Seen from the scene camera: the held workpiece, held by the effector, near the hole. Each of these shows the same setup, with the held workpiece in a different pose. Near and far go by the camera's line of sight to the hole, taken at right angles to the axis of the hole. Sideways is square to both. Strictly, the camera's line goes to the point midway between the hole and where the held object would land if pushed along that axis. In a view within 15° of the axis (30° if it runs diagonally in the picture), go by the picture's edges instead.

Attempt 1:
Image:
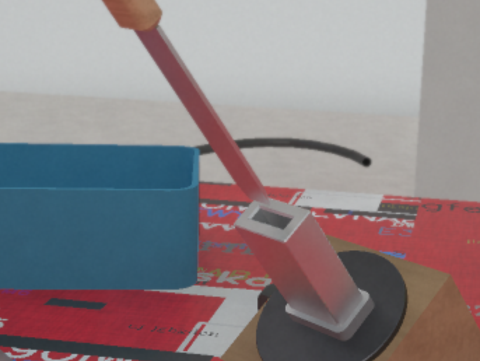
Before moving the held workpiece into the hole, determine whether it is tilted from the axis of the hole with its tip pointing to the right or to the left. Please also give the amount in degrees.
0°
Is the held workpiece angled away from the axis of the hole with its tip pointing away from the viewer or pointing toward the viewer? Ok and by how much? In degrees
0°
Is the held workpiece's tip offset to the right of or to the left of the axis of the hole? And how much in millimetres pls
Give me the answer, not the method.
0.0 mm
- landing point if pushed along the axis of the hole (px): (270, 217)
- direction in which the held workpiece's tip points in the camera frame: [0.42, 0.67, 0.62]

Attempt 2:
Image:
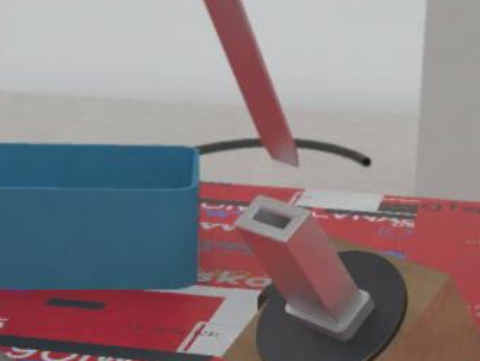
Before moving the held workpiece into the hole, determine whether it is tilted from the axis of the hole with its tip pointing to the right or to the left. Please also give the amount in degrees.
7° left
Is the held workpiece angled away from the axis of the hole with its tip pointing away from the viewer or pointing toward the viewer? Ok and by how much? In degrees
12° away
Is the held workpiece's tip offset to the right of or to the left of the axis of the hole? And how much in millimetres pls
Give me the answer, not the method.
13.2 mm right
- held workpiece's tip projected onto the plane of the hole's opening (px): (303, 192)
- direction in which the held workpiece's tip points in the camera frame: [0.24, 0.60, 0.76]

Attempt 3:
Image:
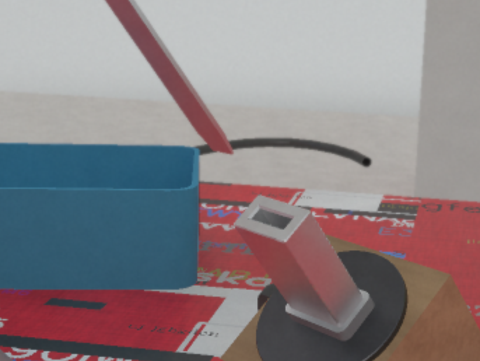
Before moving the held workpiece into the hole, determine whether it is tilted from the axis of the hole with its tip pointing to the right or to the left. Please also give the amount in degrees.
1° right
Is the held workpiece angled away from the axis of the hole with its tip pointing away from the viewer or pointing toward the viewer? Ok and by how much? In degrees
3° toward
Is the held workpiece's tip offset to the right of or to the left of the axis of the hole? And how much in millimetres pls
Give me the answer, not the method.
1.1 mm left
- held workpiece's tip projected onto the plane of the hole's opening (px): (266, 217)
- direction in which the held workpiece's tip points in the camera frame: [0.45, 0.69, 0.57]

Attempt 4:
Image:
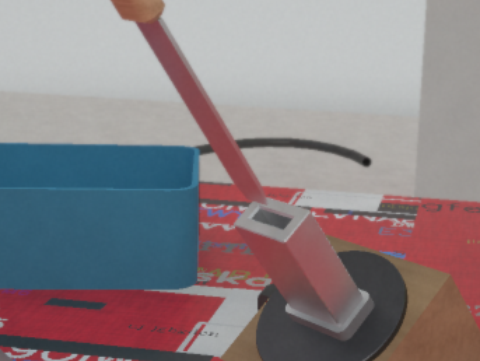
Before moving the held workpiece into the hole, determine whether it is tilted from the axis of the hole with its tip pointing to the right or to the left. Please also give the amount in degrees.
2° left
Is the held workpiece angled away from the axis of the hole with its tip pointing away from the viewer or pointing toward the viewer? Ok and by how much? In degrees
2° toward
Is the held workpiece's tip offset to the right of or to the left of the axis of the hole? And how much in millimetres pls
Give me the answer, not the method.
0.7 mm left
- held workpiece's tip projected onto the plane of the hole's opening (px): (269, 219)
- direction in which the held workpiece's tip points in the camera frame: [0.40, 0.70, 0.59]

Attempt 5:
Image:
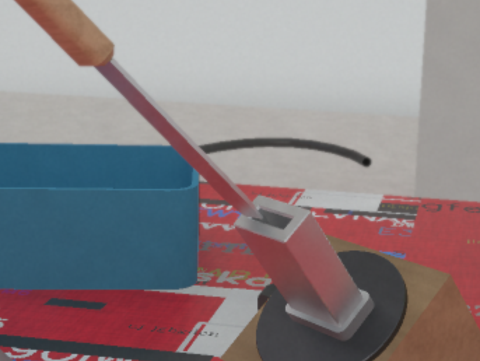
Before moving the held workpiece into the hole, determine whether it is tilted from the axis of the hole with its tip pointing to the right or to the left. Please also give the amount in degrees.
9° right
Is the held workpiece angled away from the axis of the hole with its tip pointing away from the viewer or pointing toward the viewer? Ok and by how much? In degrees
6° toward
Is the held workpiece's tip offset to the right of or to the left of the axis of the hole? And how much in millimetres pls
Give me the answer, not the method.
4.4 mm left
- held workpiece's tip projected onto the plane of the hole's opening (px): (256, 220)
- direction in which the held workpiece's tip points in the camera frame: [0.58, 0.62, 0.52]

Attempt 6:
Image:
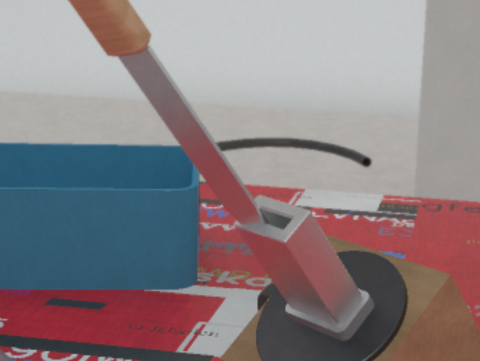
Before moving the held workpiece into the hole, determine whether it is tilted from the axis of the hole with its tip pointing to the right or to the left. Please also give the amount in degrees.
1° right
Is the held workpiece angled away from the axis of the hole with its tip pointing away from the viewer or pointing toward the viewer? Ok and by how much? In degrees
3° toward
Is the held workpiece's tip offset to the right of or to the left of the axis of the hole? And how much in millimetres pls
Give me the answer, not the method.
5.8 mm left
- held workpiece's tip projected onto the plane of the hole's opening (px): (253, 224)
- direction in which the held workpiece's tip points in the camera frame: [0.44, 0.69, 0.58]

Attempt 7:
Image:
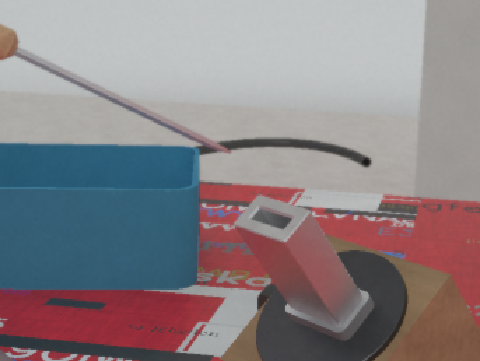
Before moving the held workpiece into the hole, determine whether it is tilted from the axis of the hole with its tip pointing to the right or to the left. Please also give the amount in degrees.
27° right
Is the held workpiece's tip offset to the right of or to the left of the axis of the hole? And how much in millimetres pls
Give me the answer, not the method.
0.8 mm left
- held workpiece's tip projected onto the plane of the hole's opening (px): (263, 210)
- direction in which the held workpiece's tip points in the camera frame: [0.77, 0.36, 0.53]

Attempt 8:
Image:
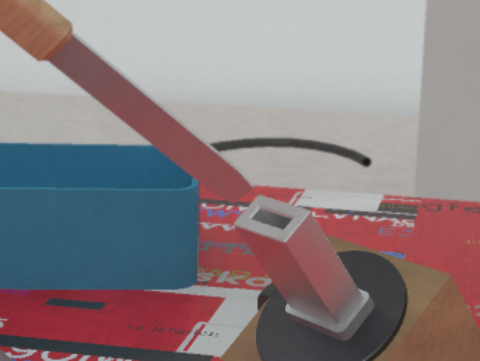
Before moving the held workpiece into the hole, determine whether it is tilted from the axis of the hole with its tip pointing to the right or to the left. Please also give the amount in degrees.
16° right
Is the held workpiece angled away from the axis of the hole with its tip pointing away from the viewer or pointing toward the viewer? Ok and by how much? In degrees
13° toward
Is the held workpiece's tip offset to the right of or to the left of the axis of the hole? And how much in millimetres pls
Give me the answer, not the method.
3.3 mm left
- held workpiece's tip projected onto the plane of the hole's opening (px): (262, 223)
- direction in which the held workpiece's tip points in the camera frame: [0.70, 0.58, 0.42]
